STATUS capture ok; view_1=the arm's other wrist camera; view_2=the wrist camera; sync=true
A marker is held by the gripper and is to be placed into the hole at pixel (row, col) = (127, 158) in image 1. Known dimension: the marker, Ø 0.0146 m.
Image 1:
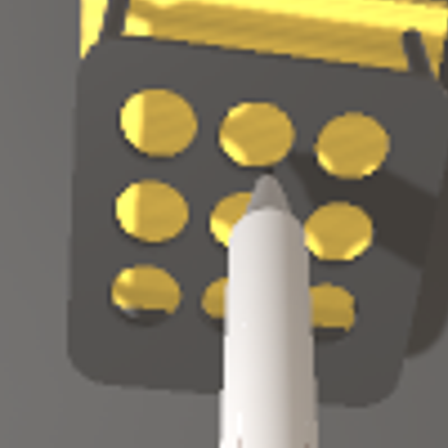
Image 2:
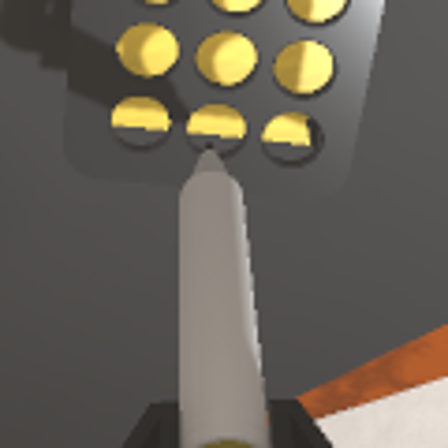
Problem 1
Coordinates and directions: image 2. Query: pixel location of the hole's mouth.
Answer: (292, 140)
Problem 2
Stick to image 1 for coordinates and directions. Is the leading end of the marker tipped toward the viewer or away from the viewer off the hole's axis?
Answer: toward
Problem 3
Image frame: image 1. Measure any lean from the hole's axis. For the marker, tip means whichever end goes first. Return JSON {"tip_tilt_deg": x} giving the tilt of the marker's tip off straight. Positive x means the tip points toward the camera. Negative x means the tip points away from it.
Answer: {"tip_tilt_deg": 2.0}
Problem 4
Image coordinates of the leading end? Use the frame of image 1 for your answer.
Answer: (268, 167)
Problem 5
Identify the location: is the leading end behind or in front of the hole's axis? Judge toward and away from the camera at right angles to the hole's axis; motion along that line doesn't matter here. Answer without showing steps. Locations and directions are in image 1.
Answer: behind
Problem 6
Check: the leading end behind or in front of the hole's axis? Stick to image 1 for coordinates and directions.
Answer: behind
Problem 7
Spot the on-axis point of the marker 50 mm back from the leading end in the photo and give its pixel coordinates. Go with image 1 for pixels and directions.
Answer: (268, 296)
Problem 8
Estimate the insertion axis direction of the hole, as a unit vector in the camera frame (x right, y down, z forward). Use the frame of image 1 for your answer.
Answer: [-0.08, -0.59, 0.80]
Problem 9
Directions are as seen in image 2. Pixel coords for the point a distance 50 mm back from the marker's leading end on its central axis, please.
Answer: (213, 237)
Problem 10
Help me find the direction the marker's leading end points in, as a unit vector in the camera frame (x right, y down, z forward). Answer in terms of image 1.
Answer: [-0.06, -0.62, 0.78]
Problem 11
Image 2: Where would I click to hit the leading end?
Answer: (208, 144)
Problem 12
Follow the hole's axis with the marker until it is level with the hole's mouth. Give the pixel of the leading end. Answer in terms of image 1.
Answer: (267, 145)
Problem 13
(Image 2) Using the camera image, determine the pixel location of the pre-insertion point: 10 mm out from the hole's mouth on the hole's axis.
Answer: (294, 156)
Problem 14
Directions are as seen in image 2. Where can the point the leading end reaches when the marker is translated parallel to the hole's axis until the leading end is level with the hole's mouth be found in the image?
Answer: (208, 127)
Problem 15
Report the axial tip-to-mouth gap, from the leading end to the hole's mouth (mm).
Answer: 11 mm
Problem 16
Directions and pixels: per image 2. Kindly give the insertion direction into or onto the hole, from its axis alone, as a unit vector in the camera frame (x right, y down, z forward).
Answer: [-0.08, -0.59, 0.81]
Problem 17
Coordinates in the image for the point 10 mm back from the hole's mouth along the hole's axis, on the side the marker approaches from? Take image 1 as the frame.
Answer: (156, 146)
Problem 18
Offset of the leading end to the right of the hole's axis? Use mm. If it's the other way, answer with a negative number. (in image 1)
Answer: 23
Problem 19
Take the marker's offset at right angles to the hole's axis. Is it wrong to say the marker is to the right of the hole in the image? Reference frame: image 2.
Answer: Yes
